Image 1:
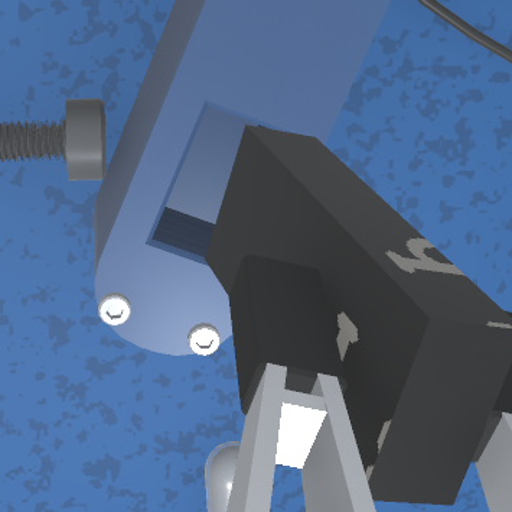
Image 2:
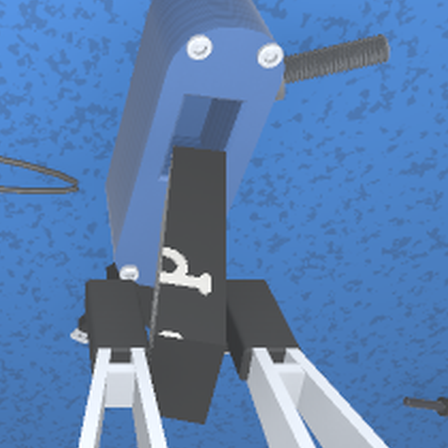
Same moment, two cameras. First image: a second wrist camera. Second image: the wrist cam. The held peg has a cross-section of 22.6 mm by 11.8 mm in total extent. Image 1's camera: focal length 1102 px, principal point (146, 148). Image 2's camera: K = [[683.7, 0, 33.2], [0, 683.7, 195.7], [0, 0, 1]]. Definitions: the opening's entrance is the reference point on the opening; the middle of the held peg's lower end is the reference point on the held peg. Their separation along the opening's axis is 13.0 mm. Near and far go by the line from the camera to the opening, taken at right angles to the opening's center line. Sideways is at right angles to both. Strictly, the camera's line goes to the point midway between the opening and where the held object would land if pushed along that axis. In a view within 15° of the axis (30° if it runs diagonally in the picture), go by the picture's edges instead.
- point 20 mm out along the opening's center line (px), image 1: (234, 233)
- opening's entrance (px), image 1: (218, 189)

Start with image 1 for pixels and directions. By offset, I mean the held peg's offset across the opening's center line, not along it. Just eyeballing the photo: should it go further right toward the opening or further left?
It should go further left.

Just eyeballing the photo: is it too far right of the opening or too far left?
It's too far right.
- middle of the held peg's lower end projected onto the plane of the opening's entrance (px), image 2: (183, 155)
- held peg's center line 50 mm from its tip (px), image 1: (409, 377)

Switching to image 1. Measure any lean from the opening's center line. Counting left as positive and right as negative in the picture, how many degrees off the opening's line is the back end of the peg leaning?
-9°

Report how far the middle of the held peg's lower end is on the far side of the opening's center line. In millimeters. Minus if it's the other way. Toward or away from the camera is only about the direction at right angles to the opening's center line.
-0.9

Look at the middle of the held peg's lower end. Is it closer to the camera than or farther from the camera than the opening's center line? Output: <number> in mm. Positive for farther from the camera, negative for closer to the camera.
-0.9
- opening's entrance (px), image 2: (200, 142)
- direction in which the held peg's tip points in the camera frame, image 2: [0.21, -0.61, 0.77]
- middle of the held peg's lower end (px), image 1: (259, 198)

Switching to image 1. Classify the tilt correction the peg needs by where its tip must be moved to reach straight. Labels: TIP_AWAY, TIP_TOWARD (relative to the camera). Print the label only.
TIP_AWAY

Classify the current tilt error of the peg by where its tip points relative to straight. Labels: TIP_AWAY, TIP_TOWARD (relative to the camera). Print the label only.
TIP_TOWARD

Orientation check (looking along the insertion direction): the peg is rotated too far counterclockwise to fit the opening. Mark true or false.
True
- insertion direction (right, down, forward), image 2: [0.00, -0.64, 0.76]
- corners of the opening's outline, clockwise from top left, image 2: (186, 97), (243, 103), (213, 183), (161, 177)
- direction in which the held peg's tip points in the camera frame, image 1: [-0.25, -0.36, 0.90]
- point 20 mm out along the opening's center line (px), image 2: (217, 193)
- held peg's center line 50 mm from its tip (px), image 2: (182, 348)
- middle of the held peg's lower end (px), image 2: (192, 187)
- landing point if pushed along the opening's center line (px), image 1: (247, 172)
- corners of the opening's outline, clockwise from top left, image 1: (208, 106), (287, 136), (228, 267), (151, 241)
